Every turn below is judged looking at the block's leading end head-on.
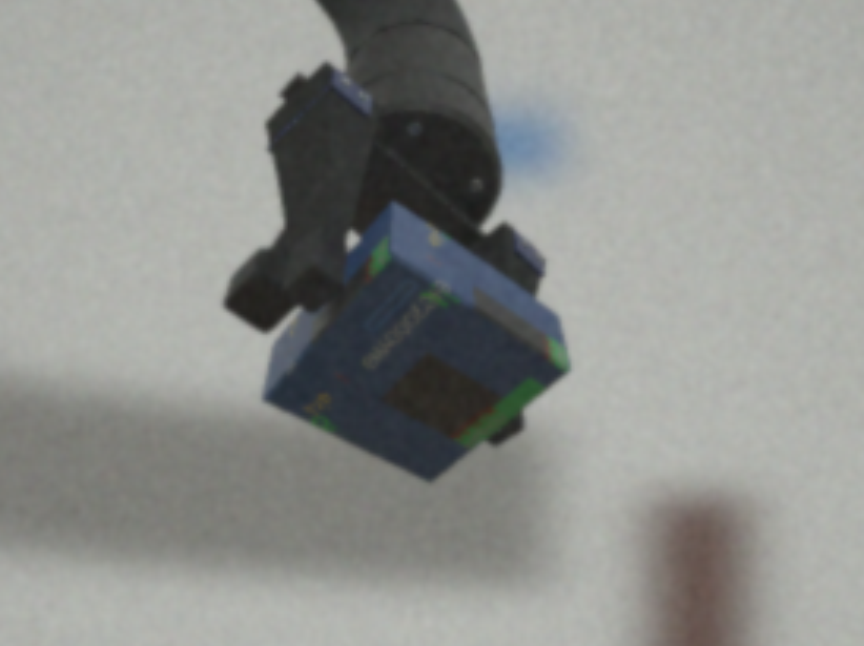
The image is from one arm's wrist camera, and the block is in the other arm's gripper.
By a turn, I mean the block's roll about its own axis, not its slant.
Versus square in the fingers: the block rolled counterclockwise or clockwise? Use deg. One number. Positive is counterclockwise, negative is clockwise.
8
